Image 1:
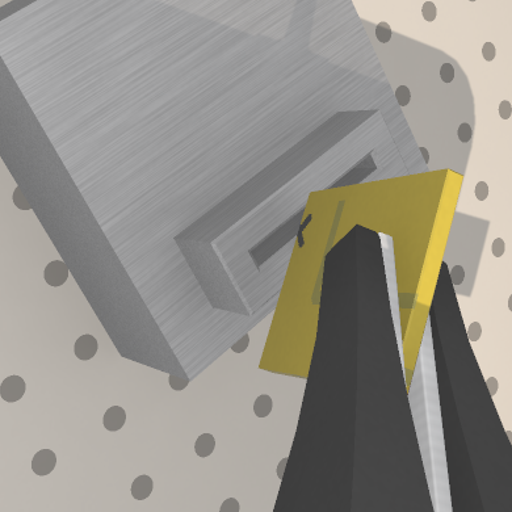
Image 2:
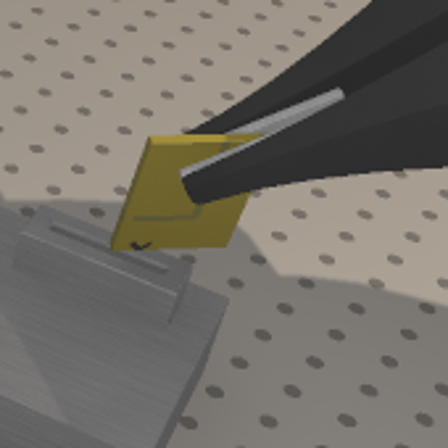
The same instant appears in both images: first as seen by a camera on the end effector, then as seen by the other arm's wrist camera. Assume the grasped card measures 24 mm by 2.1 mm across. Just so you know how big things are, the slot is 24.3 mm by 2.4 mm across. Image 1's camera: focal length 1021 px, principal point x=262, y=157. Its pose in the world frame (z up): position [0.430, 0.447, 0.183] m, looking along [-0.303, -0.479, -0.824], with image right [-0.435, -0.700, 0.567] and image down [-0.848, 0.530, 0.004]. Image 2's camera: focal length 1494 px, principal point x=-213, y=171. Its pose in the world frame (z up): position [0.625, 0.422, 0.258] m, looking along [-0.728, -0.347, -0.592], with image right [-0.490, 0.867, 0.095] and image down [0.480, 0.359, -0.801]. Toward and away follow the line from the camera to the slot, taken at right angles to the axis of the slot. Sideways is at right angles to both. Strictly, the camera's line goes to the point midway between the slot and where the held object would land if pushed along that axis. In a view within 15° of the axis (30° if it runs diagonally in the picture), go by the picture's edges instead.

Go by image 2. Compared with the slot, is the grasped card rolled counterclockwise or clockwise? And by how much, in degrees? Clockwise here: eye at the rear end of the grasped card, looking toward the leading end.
counterclockwise, 36 degrees
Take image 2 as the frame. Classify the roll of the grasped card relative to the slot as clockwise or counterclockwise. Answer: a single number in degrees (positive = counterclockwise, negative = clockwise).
36
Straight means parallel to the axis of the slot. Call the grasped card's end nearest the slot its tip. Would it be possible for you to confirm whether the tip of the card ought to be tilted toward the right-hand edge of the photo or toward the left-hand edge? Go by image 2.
It ought to be tilted toward the right-hand edge.
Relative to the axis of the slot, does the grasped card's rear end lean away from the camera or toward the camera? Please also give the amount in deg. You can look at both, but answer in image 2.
toward, 11 degrees
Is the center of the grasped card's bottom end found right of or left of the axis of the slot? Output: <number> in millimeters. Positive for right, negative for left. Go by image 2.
11.3
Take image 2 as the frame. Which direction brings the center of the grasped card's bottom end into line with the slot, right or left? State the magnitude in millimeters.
left, 11.3 mm
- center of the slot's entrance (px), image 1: x=319, y=208
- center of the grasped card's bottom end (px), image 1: x=290, y=280
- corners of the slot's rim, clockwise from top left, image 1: x=253, y=252, x=373, y=154, x=380, y=168, x=261, y=267
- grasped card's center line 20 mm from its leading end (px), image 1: x=369, y=280
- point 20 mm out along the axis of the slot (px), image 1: x=421, y=215
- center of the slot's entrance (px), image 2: x=107, y=247
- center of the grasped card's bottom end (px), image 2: x=167, y=245
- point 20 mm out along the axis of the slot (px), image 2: x=129, y=168
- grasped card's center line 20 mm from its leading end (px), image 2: x=194, y=180
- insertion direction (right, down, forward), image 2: [-0.10, 0.80, 0.59]
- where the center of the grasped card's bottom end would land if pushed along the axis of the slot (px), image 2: x=164, y=257
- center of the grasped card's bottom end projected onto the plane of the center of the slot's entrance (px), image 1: x=277, y=278
